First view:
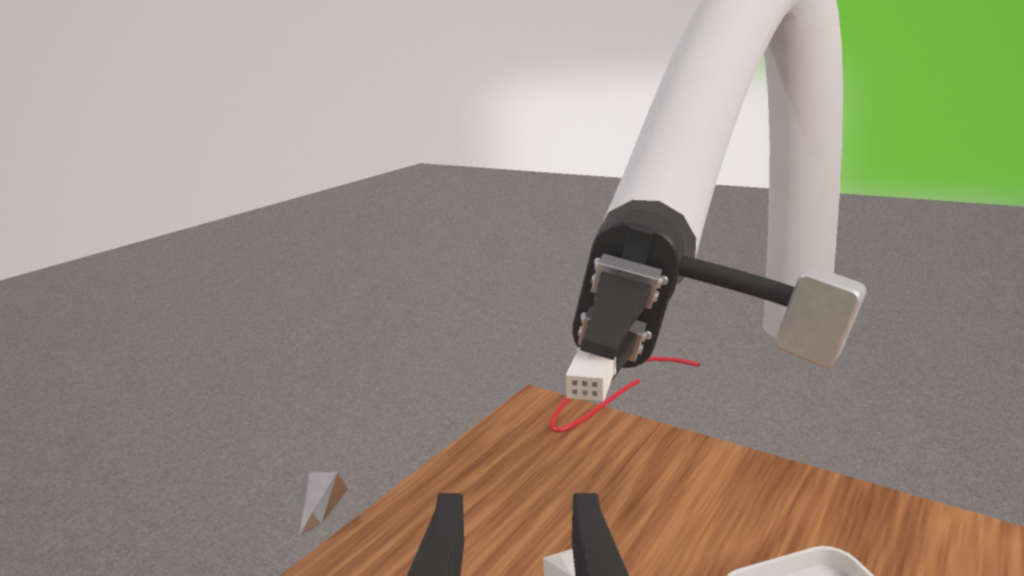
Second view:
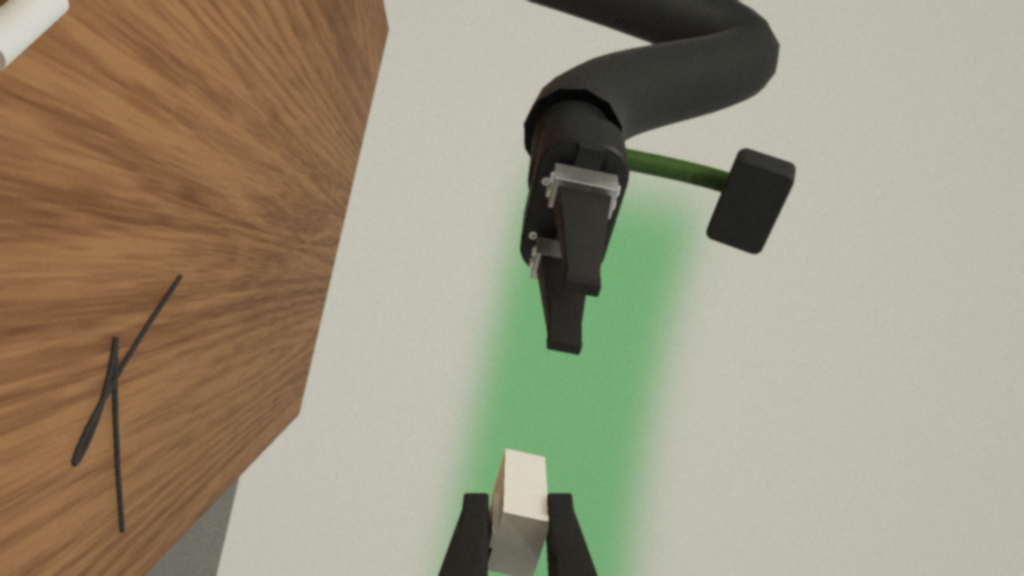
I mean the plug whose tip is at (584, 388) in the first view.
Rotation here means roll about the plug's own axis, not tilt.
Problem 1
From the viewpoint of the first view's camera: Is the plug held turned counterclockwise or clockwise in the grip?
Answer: Counterclockwise
